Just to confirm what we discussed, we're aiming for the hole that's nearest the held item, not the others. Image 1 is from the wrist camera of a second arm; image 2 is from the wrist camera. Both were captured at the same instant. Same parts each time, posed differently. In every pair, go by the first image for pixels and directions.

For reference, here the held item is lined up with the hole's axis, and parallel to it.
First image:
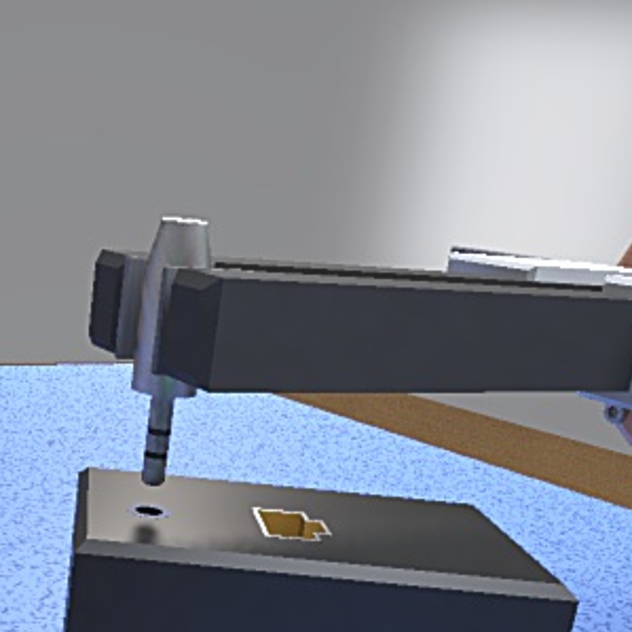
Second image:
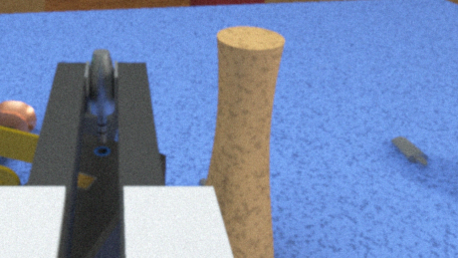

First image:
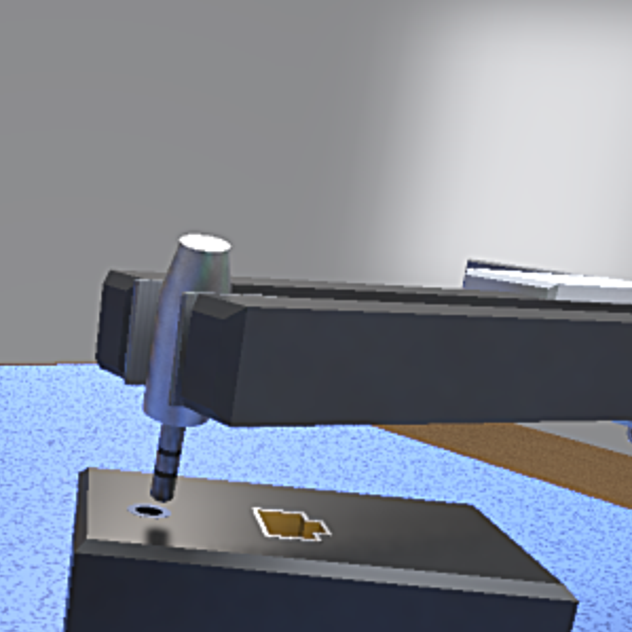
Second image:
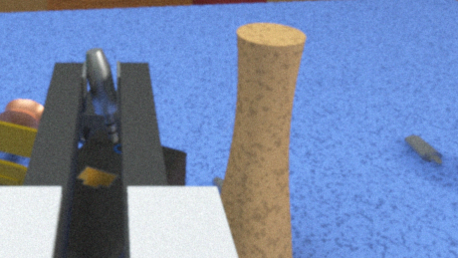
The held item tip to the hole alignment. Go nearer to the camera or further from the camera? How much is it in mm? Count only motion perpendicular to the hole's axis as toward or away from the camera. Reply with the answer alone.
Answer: 3 mm further

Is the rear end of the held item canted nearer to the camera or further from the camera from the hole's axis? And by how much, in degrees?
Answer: 12° nearer

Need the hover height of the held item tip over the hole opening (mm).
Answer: 3

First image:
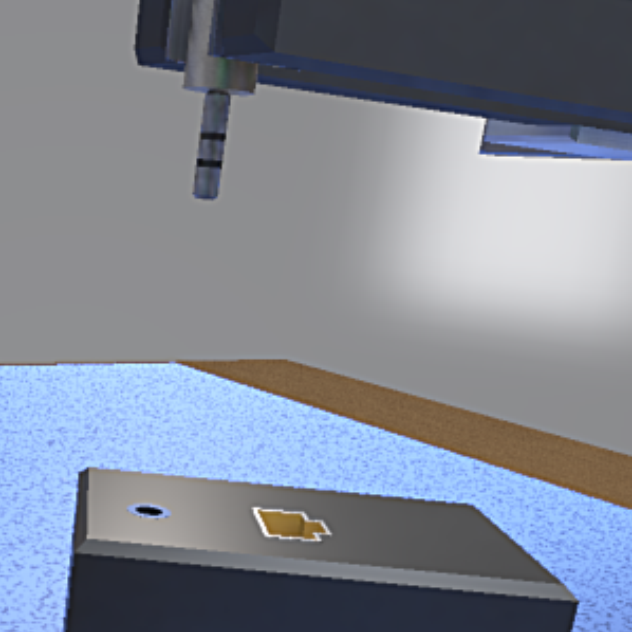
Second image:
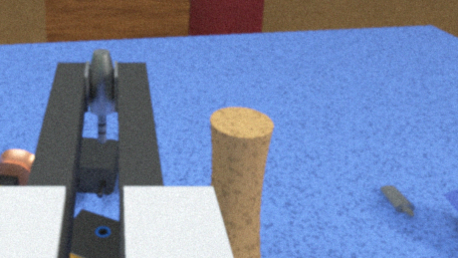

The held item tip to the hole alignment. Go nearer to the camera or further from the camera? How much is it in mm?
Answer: 1 mm nearer

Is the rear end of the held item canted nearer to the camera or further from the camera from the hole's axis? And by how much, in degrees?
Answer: 0°

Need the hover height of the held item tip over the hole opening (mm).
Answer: 45

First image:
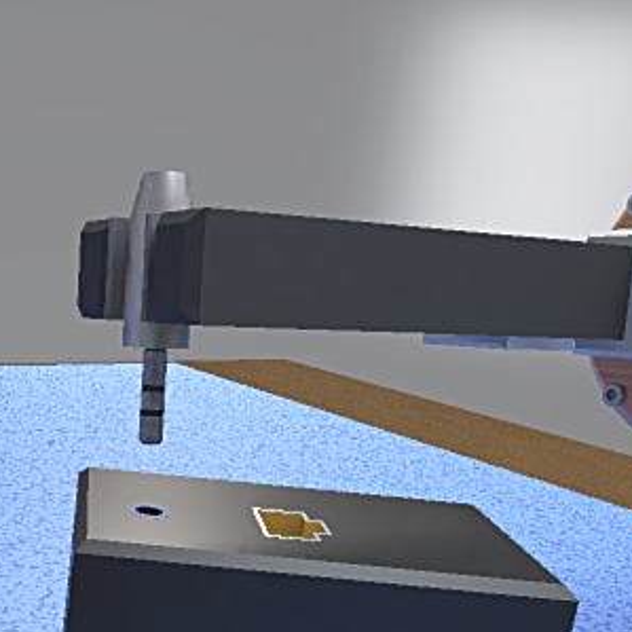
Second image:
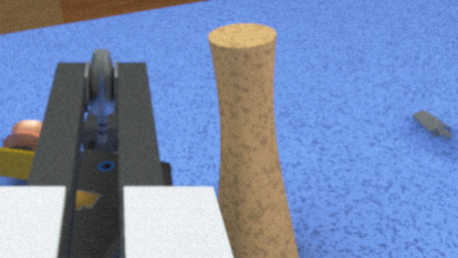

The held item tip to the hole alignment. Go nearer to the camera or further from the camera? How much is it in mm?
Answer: 1 mm further

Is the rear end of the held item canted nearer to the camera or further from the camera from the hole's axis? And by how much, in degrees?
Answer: 6° further

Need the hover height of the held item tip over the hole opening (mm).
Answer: 10
